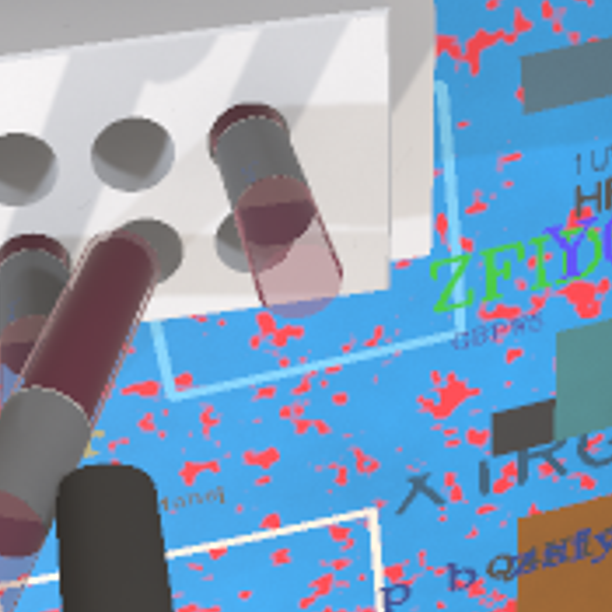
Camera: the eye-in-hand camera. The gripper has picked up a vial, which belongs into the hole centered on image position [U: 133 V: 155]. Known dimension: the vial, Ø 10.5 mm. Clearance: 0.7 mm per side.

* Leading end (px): (123, 259)
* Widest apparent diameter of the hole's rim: 84 px
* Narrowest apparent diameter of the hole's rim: 74 px
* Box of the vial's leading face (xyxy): [89, 229, 158, 288]
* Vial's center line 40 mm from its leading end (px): (26, 466)
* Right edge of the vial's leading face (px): (158, 260)
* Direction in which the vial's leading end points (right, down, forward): [0.35, -0.55, 0.76]
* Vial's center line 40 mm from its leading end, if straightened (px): (155, 458)
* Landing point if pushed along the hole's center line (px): (113, 197)
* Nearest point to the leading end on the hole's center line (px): (145, 215)
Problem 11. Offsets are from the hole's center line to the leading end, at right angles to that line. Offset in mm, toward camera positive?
-6 mm
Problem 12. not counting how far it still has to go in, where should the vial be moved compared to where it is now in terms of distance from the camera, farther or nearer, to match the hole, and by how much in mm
nearer, 6 mm
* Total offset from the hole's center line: 7 mm
